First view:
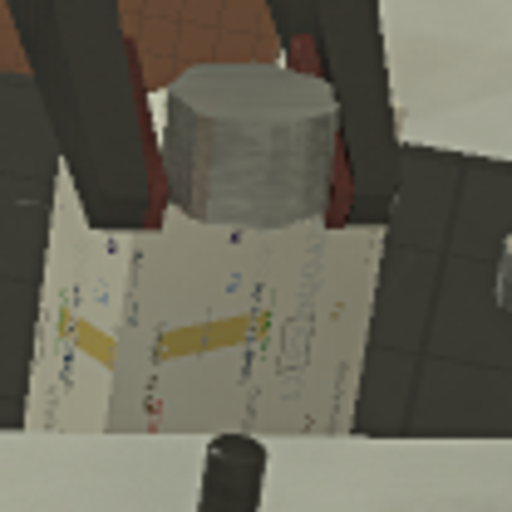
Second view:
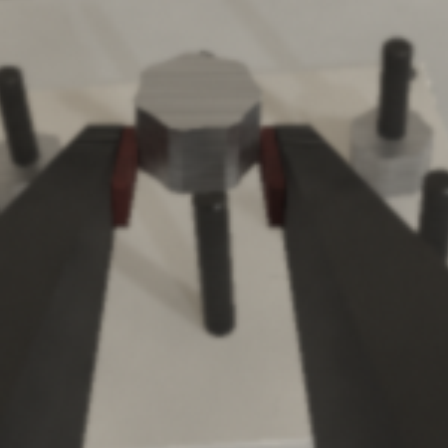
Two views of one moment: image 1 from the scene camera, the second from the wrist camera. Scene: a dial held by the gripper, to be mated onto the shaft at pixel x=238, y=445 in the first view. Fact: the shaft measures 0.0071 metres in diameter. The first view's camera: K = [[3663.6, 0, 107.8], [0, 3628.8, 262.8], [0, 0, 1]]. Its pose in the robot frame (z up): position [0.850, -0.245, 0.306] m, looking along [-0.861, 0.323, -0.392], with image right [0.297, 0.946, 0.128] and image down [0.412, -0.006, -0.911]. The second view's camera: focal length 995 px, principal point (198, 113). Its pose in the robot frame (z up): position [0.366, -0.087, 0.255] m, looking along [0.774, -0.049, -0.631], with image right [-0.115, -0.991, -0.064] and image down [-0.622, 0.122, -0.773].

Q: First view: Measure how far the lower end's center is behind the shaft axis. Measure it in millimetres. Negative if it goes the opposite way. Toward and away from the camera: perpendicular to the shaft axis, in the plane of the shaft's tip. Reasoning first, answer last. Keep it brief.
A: The first view: lower end at (244, 198), shaft at (238, 445)
The second view: lower end at (197, 154), shaft at (209, 195)
Let g be the gap along the axis, d the offset away from the first view's camera, and s the offset to the right in the first view
s ≈ -3.8 mm
In the first view it looks 28.6 mm out along the axis: 0.9 g + 0.43 d = 28.6
In the second view it looks 6.7 mm out along the axis: 0.72 g - 0.66 d + 0.23 s = 6.7
Solving: g = 24.5 mm, d = 15.2 mm
Answer: +15.2

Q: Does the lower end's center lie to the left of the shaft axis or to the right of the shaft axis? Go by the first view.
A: Left

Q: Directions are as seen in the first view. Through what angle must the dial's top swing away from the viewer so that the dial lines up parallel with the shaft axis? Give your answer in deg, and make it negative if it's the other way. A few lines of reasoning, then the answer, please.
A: If it were straight, the dial would be seen about 68° from end-on
It's seen about 67° from end-on
Its top leans 68 - 67 = 1° toward the viewer, so its lower end points away from the viewer
Answer: +1

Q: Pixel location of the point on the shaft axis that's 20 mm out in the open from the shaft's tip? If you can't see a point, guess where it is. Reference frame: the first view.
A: (263, 288)

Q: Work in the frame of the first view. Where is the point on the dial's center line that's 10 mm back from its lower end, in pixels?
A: (251, 118)

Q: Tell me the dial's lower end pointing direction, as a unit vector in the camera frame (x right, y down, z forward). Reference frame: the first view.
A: [-0.07, 0.91, 0.41]

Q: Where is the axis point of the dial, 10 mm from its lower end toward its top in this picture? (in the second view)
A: (197, 106)

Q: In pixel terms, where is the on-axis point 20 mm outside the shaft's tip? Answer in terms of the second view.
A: (203, 113)

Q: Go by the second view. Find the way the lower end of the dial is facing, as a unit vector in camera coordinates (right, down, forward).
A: [0.00, 0.78, 0.63]

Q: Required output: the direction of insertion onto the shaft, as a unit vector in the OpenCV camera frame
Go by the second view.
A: [0.06, 0.77, 0.63]

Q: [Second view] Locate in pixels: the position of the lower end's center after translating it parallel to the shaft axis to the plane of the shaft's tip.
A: (206, 257)

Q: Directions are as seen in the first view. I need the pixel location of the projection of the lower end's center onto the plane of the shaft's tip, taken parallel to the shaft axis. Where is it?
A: (214, 385)

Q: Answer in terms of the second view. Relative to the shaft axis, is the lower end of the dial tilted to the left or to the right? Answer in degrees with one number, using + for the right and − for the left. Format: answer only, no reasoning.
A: -4
